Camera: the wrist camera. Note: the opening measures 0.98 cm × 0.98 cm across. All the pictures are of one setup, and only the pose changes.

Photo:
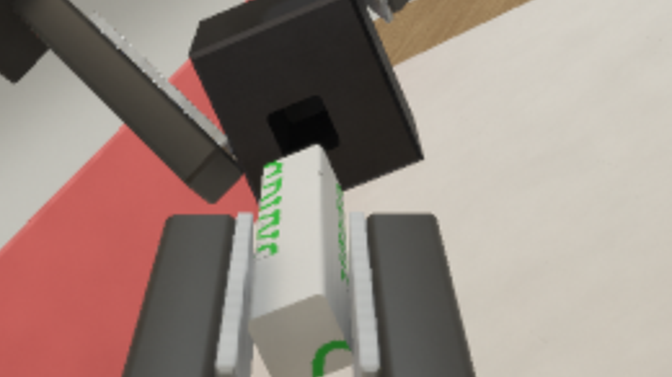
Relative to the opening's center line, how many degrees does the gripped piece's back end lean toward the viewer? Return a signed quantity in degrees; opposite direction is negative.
0
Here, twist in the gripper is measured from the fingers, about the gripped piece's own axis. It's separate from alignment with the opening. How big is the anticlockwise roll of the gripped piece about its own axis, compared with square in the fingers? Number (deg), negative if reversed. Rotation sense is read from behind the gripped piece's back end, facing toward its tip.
22
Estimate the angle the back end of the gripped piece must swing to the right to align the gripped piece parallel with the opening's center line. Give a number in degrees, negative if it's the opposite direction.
0
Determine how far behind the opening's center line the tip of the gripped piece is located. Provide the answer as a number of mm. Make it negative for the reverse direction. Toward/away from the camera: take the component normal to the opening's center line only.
-0.1
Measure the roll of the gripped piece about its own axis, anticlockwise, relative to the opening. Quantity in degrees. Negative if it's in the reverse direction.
0
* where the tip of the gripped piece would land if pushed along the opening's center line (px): (304, 130)
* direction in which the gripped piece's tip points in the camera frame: [0.02, -0.24, 0.97]

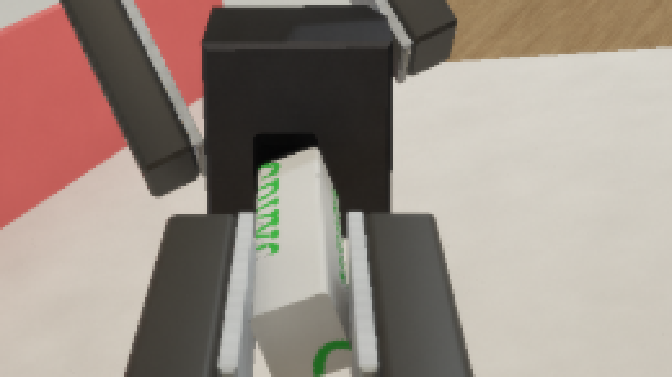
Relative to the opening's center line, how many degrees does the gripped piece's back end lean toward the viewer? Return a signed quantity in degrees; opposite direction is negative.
1
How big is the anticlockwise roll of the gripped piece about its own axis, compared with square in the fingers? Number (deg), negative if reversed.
20
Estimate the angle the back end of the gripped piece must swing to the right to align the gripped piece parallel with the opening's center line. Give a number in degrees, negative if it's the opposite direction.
-1
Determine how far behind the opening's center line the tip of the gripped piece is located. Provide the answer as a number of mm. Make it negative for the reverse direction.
0.1
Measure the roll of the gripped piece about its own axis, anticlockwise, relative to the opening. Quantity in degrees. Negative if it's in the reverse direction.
20
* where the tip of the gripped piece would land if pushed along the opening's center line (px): (299, 164)
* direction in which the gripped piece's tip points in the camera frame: [0.00, -0.23, 0.97]

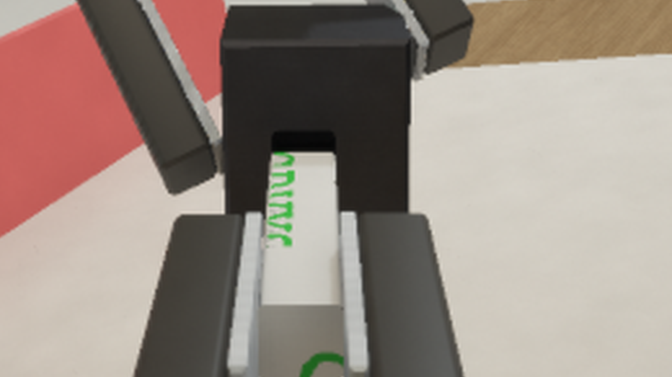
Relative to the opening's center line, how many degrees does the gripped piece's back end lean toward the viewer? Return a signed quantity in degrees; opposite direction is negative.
0
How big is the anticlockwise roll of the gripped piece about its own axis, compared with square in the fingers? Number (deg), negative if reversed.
0
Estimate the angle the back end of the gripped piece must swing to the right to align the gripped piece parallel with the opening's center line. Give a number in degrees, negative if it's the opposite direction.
0
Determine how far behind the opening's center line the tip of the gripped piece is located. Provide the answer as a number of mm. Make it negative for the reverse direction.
0.0
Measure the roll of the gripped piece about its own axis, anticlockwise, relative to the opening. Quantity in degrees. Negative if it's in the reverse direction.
0
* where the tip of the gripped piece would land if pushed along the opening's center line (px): (303, 160)
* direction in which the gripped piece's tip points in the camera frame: [0.02, -0.25, 0.97]

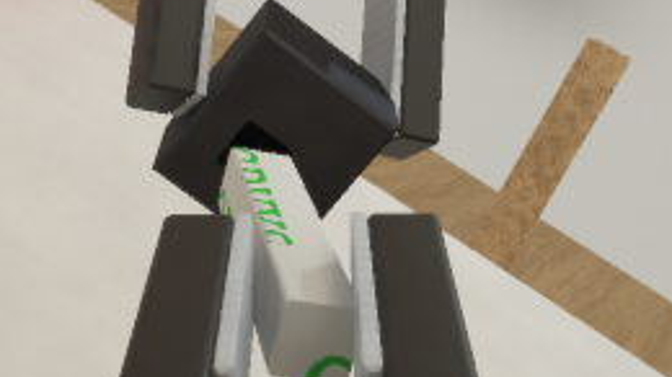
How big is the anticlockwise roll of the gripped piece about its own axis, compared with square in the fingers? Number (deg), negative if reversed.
-15
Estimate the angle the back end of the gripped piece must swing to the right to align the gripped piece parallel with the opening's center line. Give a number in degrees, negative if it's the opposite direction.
-10
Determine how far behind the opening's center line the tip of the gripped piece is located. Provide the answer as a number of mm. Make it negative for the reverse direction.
-7.0
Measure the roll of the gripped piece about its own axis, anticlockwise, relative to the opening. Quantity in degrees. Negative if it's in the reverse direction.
24
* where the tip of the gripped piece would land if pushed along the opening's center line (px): (262, 118)
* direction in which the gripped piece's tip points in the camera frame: [-0.16, -0.25, 0.95]

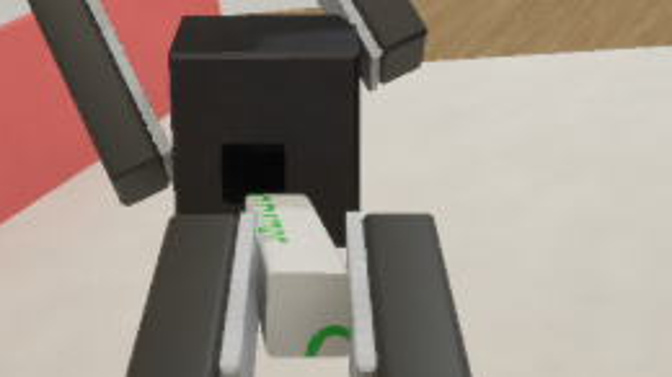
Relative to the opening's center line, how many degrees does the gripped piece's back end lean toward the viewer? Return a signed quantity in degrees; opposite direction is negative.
13
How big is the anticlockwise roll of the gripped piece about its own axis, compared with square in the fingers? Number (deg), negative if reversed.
-3
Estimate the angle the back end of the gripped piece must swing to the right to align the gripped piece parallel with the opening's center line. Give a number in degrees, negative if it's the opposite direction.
-5
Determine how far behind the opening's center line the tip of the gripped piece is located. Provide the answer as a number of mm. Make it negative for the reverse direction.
4.5
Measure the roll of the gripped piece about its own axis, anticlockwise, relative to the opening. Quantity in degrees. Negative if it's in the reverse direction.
-3
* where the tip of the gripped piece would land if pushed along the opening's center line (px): (278, 202)
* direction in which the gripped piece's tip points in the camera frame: [-0.08, -0.05, 1.00]
